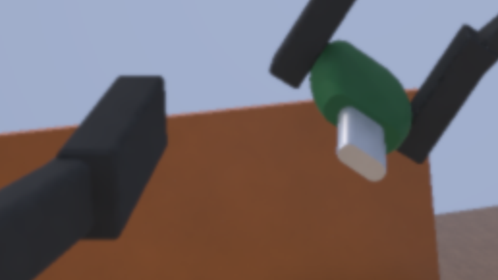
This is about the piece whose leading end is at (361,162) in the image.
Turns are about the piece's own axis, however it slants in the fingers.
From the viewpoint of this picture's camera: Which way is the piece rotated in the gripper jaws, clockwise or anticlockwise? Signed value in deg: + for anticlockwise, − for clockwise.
-3.3

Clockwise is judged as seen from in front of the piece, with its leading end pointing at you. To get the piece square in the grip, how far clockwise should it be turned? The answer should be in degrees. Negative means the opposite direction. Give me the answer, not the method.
-3.3
